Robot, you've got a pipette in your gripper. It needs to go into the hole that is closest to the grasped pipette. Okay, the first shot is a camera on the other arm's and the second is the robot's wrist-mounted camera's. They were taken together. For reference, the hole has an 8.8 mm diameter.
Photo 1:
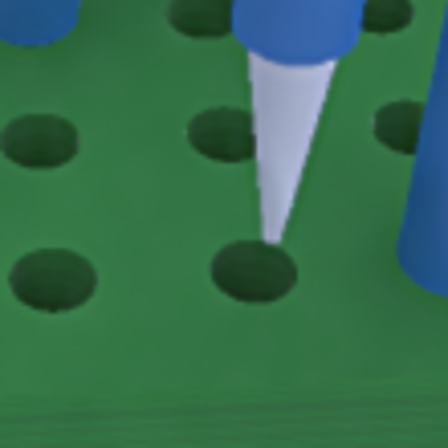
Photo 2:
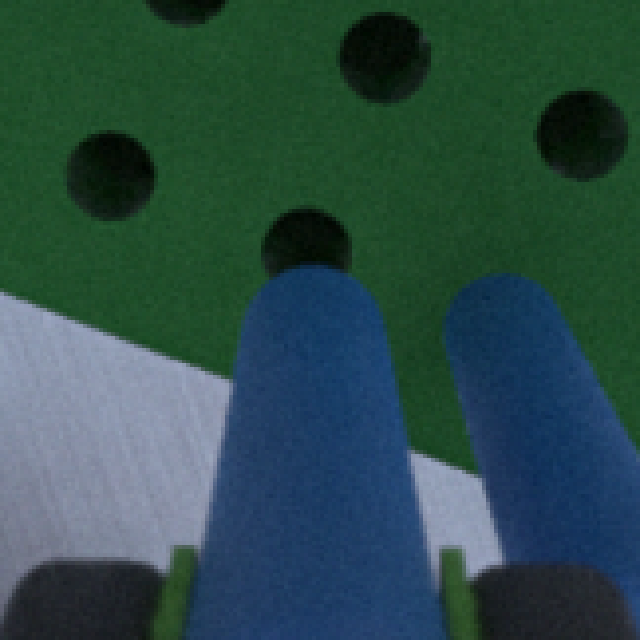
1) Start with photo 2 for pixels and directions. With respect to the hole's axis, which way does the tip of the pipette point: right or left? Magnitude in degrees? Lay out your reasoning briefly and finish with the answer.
Tip at (313, 280)
50 mm back along its center line: (314, 411)
If it were straight, that would be at (308, 442)
The difference has a component of 5.3 px right
At about 15.12 px/mm, that's 5.3 / 15.12 = 0.4 mm
Its back end leans asin(0.4 / 50) = 0° that way
Final answer: 0 degrees

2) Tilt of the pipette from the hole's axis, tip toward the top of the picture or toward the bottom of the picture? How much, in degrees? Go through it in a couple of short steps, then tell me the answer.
Tip at (313, 280)
50 mm back along its center line: (314, 411)
If it were straight, that would be at (308, 442)
The difference has a component of 30.5 px toward the top of the picture
At about 14.67 px/mm, that's 30.5 / 14.67 = 2.1 mm
Its back end leans asin(2.1 / 50) = 2° that way, so its tip points toward the bottom of the picture
Final answer: 2 degrees down

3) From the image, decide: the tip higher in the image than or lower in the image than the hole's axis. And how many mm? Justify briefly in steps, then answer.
Tip at (313, 280), hole at (306, 252)
Gap along the axis ≈ 6.0 mm
Pushed straight in, it lands at (313, 266)
Its miss has a component of 14.0 px toward the bottom of the picture
Scale that way ≈ 10.2 px/mm
Offset = 14.0 / 10.2 = 1.4 mm
Final answer: 1.4 mm lower
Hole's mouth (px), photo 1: (253, 271)
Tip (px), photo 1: (271, 236)
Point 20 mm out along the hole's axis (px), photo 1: (272, 125)
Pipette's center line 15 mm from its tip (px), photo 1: (285, 119)
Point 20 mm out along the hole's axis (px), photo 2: (304, 299)
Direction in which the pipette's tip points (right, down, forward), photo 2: [0.02, -0.09, 1.00]
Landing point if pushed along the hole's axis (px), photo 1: (266, 278)

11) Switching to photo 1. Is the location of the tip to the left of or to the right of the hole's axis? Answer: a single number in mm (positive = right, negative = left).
+1.3
